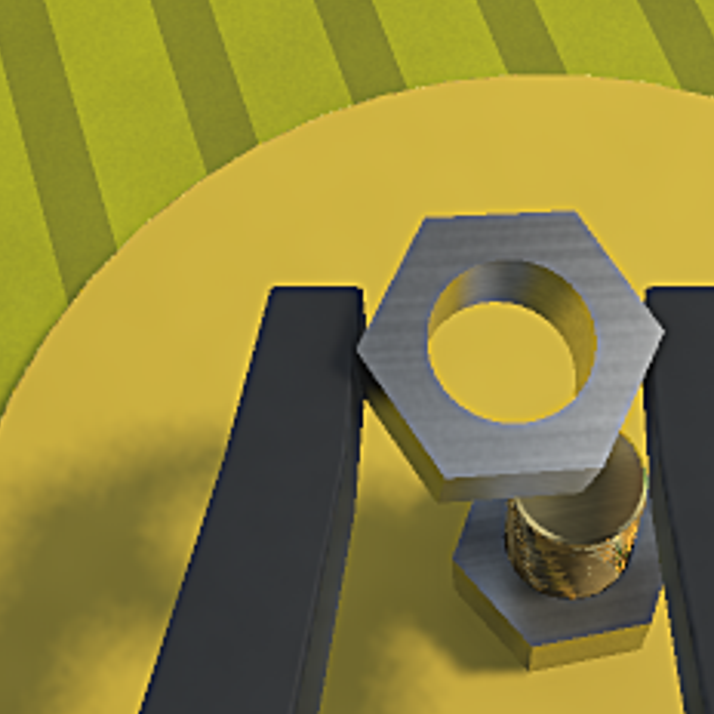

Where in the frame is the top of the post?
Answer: (579, 478)
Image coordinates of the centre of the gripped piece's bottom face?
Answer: (498, 376)
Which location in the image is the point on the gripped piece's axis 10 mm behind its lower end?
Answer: (508, 350)
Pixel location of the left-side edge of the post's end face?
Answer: (515, 471)
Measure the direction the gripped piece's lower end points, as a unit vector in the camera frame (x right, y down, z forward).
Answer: [-0.11, 0.27, 0.96]
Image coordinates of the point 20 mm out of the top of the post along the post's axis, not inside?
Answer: (591, 409)
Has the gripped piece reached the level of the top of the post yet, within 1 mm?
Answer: No
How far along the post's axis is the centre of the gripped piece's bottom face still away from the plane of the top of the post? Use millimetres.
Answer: 16 mm
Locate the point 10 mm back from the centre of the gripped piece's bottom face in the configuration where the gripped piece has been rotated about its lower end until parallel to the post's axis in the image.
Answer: (499, 335)
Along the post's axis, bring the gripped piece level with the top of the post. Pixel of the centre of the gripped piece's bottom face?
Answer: (496, 433)
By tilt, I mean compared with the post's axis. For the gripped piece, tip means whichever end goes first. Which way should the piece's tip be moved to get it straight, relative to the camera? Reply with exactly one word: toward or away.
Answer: toward
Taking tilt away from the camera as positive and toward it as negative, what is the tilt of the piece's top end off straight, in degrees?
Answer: -9°
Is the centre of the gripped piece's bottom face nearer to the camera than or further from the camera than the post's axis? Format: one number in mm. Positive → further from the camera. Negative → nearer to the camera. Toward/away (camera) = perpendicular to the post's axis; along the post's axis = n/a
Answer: +4
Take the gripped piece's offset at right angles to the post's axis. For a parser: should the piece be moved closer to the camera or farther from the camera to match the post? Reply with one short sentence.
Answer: It should be moved closer to the camera.
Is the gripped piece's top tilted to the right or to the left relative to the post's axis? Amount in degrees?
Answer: Right, 6°
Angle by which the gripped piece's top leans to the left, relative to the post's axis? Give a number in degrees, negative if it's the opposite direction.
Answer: -6
